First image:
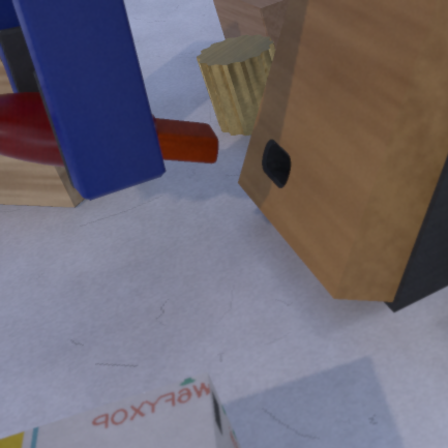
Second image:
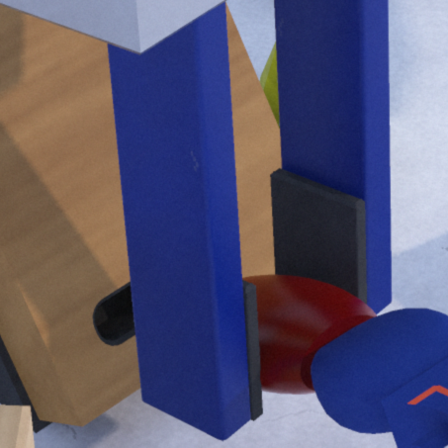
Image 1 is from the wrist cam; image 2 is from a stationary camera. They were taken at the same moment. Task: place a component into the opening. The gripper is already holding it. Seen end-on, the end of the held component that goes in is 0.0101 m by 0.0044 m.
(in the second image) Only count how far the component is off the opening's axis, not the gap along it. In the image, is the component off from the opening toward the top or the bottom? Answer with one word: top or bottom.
top
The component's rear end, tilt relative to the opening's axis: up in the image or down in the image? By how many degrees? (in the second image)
down, 9°
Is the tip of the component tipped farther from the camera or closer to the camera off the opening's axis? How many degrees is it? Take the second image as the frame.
farther, 1°
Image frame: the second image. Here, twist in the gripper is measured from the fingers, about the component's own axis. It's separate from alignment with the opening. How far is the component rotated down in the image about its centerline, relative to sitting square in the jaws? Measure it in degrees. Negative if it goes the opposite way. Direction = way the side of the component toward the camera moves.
+1
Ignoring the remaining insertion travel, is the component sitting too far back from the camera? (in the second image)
No.
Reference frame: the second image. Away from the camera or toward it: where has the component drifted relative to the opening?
Toward it
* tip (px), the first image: (211, 143)
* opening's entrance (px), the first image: (276, 163)
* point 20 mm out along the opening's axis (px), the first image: (158, 143)
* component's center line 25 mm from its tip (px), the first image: (37, 127)
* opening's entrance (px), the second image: (132, 308)
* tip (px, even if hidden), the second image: (181, 299)
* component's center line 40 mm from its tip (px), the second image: (394, 370)
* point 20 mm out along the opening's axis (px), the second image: (227, 313)
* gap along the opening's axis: 11.8 mm
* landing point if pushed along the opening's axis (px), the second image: (127, 297)
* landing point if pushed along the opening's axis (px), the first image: (278, 155)
